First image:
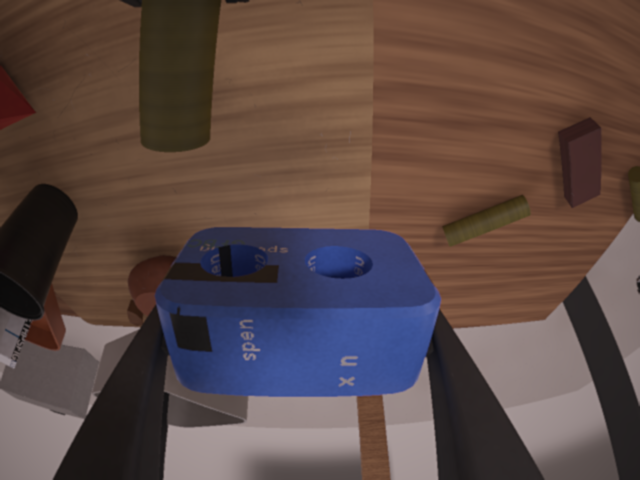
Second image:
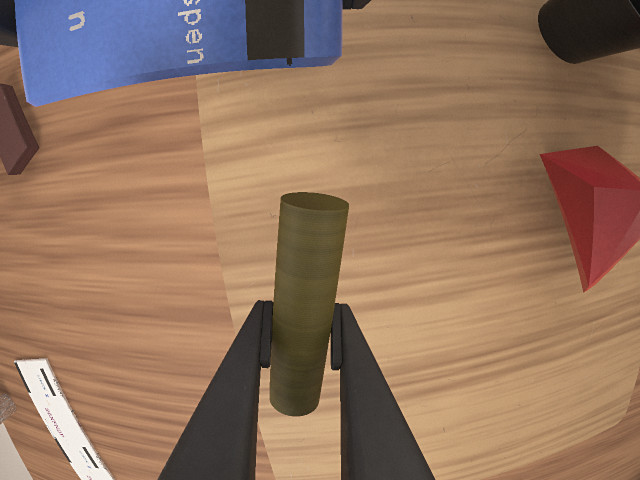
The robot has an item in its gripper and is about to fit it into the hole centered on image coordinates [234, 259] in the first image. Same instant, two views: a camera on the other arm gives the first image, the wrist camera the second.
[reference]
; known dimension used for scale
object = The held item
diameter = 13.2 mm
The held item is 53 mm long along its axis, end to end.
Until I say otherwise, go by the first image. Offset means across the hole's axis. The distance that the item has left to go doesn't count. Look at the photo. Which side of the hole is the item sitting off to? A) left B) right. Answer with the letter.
A
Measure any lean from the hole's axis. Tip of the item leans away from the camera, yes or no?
Yes
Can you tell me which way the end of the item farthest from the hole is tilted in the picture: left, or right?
Right
